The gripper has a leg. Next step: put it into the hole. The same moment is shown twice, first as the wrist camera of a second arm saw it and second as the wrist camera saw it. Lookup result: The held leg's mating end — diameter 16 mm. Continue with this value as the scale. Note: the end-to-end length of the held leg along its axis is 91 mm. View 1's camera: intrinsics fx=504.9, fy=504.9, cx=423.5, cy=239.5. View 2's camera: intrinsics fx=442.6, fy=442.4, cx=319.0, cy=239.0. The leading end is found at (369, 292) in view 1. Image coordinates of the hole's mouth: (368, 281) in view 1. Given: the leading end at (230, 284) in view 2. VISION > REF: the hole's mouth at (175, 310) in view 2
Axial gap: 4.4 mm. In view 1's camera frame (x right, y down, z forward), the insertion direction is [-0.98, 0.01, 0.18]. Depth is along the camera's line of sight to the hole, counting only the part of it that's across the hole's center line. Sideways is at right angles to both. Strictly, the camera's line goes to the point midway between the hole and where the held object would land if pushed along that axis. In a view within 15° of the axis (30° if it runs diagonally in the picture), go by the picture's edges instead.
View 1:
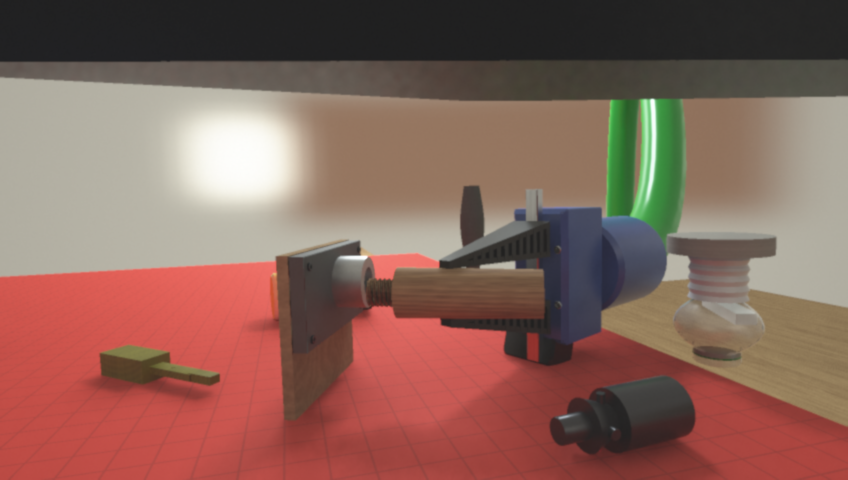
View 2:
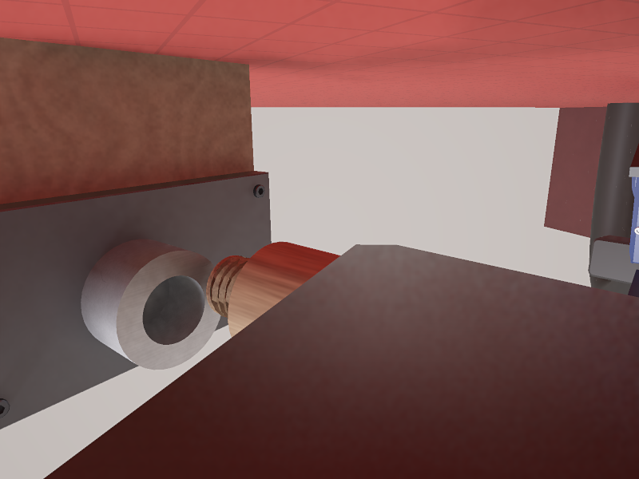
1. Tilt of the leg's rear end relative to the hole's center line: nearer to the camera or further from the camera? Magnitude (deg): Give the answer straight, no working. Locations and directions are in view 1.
0°
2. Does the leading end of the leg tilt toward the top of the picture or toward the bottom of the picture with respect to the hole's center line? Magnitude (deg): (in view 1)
0°
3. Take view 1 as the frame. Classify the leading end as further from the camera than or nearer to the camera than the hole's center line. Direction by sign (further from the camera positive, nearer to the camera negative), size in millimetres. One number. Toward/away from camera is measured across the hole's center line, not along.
-12.4
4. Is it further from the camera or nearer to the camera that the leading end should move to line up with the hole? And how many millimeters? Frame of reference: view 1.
Further, 12.4 mm
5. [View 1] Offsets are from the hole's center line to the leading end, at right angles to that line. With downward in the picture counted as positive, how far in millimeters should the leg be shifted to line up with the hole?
-5.8 mm
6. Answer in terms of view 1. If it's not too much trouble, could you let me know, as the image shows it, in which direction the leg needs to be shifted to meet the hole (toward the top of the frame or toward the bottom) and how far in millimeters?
Toward the top of the frame, 5.8 mm
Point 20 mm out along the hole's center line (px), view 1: (403, 282)
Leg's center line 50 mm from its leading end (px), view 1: (461, 293)
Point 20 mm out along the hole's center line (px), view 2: (230, 334)
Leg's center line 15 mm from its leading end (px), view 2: (272, 299)
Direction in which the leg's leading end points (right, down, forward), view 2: [-0.78, -0.16, 0.61]
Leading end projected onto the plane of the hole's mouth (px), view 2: (218, 280)
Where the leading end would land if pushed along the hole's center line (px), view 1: (361, 292)
